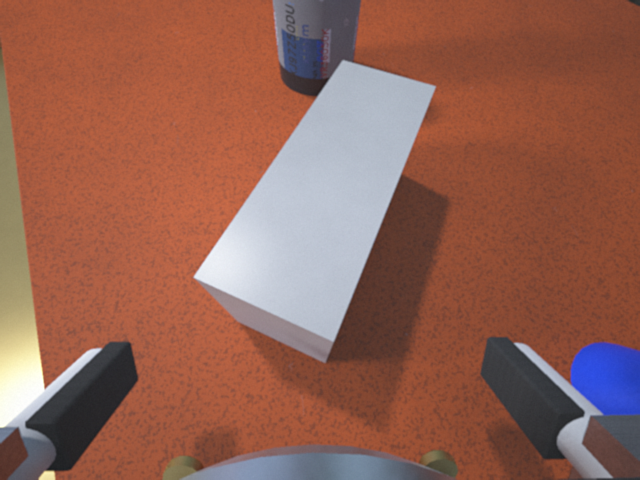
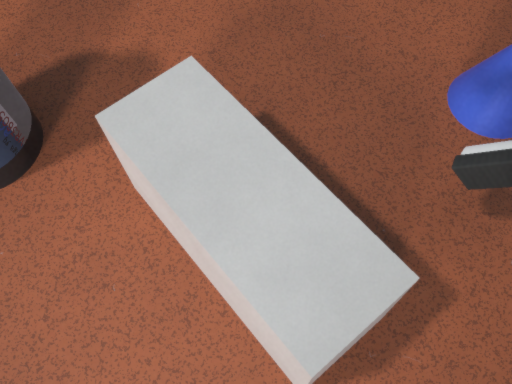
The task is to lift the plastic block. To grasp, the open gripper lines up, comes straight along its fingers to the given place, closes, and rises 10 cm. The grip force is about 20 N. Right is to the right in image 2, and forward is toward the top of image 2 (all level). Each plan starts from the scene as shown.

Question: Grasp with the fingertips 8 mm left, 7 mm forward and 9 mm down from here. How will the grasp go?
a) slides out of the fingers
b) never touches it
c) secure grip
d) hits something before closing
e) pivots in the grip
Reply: a

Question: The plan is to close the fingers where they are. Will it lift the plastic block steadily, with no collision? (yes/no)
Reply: no

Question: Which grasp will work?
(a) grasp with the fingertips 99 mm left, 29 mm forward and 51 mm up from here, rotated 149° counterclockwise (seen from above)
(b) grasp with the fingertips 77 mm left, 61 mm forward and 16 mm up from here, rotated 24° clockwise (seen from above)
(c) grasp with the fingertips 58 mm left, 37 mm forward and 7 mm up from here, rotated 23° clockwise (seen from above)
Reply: (c)
